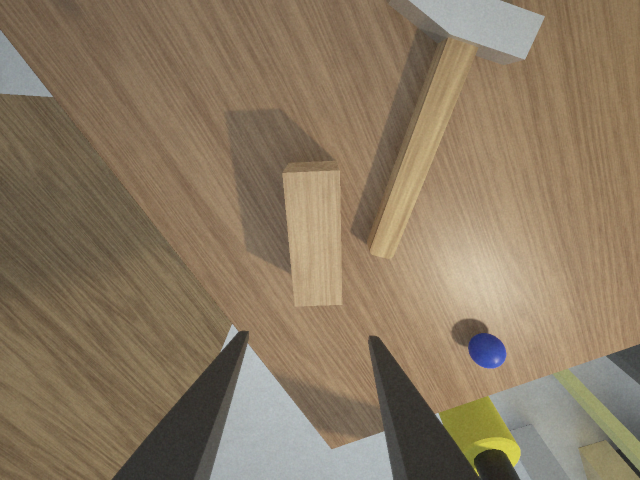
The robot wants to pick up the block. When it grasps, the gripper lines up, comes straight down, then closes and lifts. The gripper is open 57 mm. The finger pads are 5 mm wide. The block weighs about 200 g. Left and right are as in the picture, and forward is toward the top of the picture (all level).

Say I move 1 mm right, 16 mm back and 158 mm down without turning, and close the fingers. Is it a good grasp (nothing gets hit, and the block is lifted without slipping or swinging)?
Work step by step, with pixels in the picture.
Open fingertips: (285, 238) and (343, 241)
Their height above the table: 25 mm
Way in: clear.
The fingers overlap it by 29 mm from their tips.
Width at the pads: 46 mm
Once gripped, the pads press on it about 5° from head-on.
Weight: about 200 g
Center of mass: (315, 233), 8 mm horizontally from the middle of where it's gripped
The pads can hold that.
Answer: Yes

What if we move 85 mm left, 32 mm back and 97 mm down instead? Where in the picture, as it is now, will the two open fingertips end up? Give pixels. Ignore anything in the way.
(174, 285) and (244, 288)

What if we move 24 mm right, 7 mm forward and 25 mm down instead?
(302, 292) and (406, 296)

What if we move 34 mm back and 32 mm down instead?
(265, 342) and (357, 346)

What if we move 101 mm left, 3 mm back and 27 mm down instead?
(78, 307) and (181, 311)

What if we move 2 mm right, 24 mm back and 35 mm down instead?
(269, 326) and (361, 329)

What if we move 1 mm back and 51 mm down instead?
(266, 280) and (356, 284)

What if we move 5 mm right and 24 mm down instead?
(266, 304) and (370, 308)

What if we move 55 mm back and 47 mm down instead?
(271, 351) and (353, 354)
